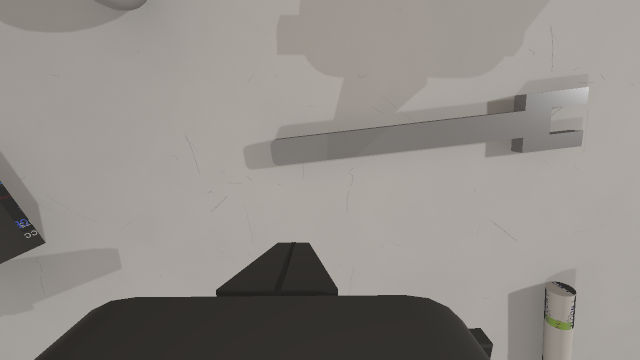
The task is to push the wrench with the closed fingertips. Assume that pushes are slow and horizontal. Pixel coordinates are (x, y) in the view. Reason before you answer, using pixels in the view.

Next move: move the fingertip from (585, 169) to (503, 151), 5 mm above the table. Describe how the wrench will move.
Center of mass: (438, 133)
Looking along the push, its line passes 2 mm left of the center of mass.
That leaves almost no lever to turn it.
Answer: It slides along with almost no turn.
